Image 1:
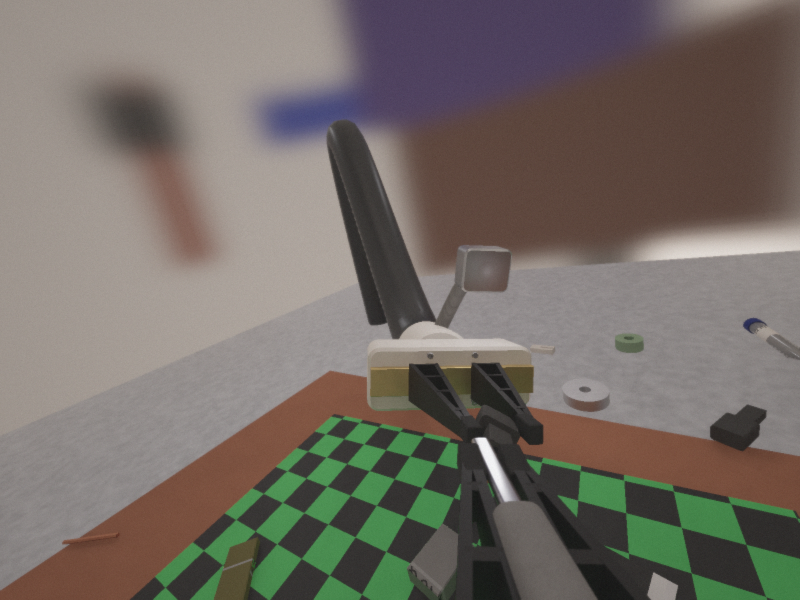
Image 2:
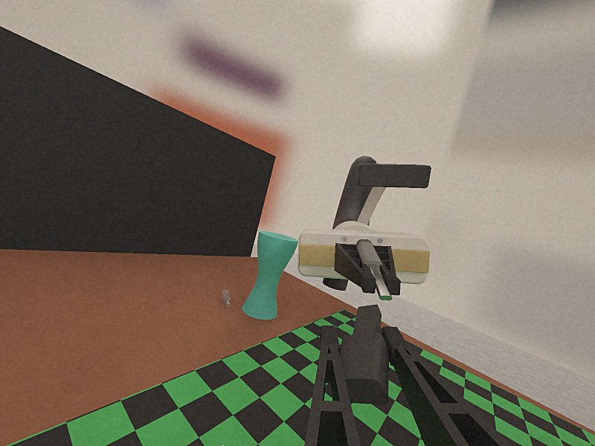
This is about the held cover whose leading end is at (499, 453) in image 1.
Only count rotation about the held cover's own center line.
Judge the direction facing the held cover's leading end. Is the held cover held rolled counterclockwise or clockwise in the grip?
clockwise
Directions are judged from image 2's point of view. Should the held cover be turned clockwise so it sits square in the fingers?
yes
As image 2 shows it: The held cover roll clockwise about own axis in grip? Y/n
no
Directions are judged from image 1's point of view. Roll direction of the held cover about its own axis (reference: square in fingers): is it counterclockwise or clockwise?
clockwise
